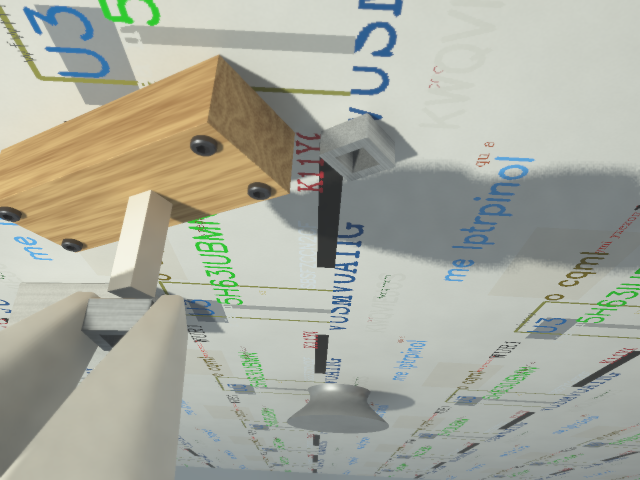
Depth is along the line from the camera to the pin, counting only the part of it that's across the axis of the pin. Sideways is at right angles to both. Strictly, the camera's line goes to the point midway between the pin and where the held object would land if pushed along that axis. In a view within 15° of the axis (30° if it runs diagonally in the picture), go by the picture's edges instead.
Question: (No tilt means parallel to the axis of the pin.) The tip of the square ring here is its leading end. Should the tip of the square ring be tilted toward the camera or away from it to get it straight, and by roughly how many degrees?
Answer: Toward the camera, 2.3°

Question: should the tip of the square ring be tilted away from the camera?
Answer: no

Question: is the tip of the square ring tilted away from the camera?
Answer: yes

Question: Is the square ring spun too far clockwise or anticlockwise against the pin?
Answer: clockwise
